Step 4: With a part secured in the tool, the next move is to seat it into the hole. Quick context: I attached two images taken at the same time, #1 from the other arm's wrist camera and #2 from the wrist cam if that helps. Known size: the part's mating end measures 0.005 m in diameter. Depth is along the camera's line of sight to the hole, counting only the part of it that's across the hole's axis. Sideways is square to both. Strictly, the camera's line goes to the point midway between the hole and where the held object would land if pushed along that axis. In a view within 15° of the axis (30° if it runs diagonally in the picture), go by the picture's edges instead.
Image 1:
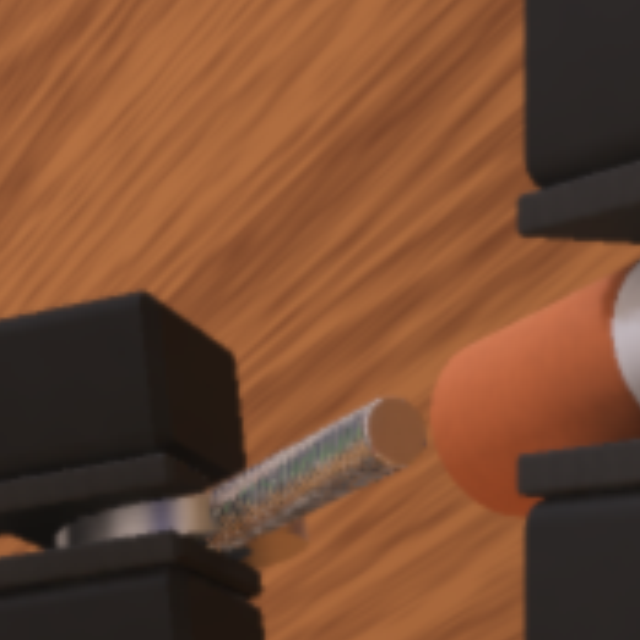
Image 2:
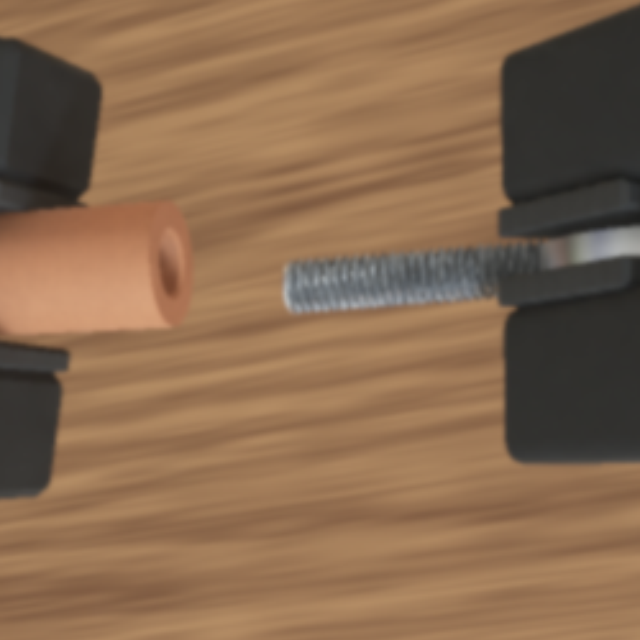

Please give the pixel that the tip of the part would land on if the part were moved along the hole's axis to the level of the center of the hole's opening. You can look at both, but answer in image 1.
(494, 384)
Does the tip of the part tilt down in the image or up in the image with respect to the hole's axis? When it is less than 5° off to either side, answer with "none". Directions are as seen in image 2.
none
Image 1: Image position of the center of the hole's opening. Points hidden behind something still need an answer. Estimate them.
(510, 427)
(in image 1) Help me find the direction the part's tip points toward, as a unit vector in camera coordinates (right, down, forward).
[0.34, -0.19, -0.92]
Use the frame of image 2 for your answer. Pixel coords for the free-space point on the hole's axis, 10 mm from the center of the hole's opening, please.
(276, 257)
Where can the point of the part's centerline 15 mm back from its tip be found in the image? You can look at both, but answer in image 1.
(286, 486)
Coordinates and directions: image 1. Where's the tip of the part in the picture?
(396, 430)
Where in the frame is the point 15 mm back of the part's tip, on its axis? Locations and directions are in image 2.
(458, 273)
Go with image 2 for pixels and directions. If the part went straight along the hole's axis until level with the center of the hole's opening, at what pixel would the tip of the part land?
(168, 293)
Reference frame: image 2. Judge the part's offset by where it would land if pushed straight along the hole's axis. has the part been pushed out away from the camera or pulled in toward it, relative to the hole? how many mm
pulled in toward the camera, 1.2 mm
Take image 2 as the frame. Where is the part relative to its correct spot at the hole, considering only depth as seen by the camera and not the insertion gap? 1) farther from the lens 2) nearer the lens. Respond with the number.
2
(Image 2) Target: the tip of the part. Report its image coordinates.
(290, 286)
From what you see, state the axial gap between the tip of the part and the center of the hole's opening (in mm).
11.5
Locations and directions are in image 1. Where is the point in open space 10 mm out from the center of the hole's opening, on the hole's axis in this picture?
(424, 465)
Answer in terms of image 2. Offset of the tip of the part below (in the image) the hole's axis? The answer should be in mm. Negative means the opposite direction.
2.6
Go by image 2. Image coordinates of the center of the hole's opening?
(171, 264)
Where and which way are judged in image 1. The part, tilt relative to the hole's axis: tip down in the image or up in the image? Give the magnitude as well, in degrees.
1° up
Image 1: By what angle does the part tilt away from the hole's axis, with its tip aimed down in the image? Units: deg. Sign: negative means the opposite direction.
-1
